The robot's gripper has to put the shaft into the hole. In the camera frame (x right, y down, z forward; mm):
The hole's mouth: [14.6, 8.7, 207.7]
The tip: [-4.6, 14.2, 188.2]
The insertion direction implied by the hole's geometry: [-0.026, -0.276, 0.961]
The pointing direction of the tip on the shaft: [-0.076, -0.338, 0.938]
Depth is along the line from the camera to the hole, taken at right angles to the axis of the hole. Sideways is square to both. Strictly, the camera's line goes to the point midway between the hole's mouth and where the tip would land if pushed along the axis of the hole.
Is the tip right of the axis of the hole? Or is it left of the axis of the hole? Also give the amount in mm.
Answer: left, 20 mm

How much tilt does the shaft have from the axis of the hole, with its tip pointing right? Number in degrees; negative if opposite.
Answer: -2

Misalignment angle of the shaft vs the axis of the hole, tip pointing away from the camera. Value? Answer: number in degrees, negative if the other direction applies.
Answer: -4

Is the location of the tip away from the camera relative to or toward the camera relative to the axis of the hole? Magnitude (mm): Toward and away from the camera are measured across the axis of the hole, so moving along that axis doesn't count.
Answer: toward, 3 mm
